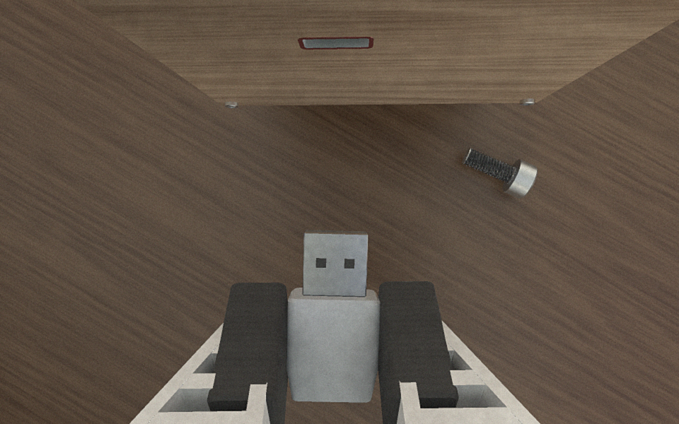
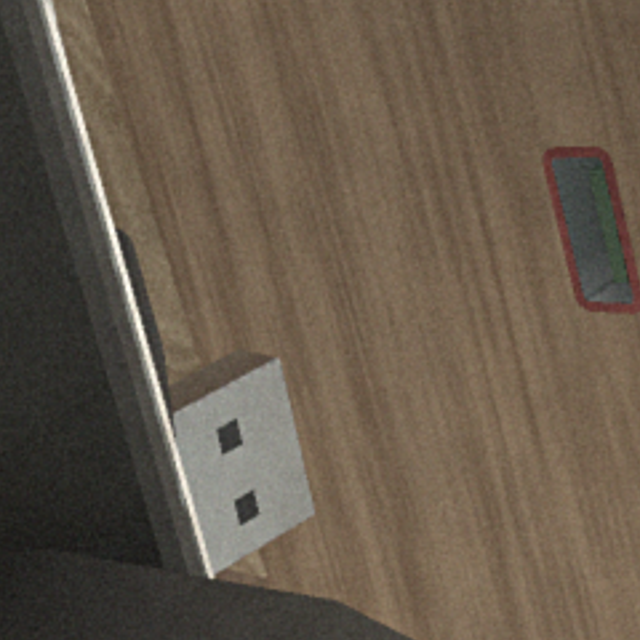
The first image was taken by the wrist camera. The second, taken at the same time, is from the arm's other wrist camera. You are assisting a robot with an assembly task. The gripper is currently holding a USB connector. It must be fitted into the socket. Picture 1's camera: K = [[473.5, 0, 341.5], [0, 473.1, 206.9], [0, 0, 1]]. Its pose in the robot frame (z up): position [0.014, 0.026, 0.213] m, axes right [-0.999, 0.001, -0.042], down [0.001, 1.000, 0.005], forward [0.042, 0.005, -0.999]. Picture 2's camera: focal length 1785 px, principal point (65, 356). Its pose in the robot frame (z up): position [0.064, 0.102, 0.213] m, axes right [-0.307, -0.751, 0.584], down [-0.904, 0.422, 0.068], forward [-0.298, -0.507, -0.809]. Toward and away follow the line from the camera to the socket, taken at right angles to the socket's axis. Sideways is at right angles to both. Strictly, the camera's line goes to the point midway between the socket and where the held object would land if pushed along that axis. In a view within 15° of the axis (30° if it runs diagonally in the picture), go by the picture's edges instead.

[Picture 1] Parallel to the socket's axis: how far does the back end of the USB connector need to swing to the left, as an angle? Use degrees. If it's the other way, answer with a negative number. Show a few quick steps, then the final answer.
Leading end at (336, 231)
30 mm back along its center line: (331, 385)
If it were straight, that would be at (336, 388)
The difference has a component of 4.6 px to the left
At about 5.21 px/mm, that's 4.6 / 5.21 = 0.9 mm
Its back end leans asin(0.9 / 30) = 2° that way, so its leading end points to the right
Final answer: -2
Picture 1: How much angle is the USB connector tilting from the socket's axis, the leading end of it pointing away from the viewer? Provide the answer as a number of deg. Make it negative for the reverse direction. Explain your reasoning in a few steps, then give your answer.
If it were straight, the USB connector would be seen about 93° from end-on
It's seen about 96° from end-on
Its back end leans 96 - 93 = 3° away from the viewer, so its leading end points toward the viewer
Final answer: -3
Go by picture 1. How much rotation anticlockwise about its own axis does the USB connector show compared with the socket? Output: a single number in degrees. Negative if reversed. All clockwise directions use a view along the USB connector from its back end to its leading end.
-4
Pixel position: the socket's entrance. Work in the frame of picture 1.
(336, 43)
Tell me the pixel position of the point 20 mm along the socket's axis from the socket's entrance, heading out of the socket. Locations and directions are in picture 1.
(336, 148)
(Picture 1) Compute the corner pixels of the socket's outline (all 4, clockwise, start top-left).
(302, 39), (368, 38), (368, 47), (305, 47)
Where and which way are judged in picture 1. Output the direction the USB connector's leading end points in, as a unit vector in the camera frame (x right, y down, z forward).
[0.03, -1.00, -0.05]
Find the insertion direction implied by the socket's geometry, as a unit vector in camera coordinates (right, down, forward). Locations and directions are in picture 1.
[0.00, -1.00, 0.00]
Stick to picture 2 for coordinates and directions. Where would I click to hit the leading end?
(278, 431)
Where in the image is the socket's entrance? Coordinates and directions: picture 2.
(593, 230)
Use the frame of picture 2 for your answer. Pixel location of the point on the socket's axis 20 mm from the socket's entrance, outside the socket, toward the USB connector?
(428, 336)
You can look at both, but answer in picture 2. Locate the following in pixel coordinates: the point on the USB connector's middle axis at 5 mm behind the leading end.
(224, 461)
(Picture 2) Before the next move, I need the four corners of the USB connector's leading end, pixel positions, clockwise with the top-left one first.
(238, 347), (282, 356), (318, 515), (274, 501)
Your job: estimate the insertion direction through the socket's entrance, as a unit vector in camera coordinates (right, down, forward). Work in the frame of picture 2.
[0.75, -0.42, 0.51]
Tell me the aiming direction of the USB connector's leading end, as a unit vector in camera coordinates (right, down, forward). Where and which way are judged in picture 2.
[0.79, -0.39, 0.48]
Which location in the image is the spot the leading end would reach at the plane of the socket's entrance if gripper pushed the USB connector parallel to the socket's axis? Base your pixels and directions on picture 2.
(591, 230)
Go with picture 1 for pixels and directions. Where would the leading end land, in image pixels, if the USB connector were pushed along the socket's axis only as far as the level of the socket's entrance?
(335, 43)
